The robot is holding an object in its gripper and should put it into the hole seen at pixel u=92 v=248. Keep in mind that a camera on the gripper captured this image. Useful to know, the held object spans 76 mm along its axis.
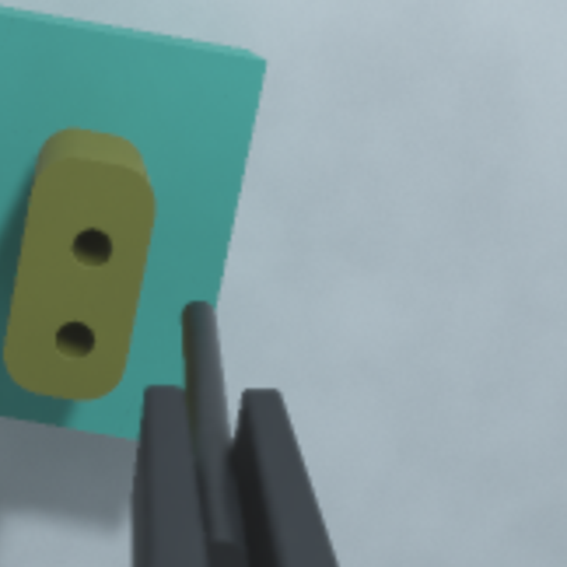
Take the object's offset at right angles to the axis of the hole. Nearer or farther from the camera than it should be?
farther

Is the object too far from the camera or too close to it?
Too far from the camera, by 11.8 mm.

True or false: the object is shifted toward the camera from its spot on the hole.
False

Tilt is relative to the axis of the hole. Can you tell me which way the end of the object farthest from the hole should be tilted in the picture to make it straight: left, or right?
Right

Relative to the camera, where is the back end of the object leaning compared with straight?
Away from the camera

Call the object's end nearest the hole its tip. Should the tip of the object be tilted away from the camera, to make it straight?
Yes

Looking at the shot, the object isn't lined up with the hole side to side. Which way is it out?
Right

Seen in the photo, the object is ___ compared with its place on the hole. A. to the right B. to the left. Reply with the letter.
A

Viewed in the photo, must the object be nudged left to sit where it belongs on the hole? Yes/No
Yes
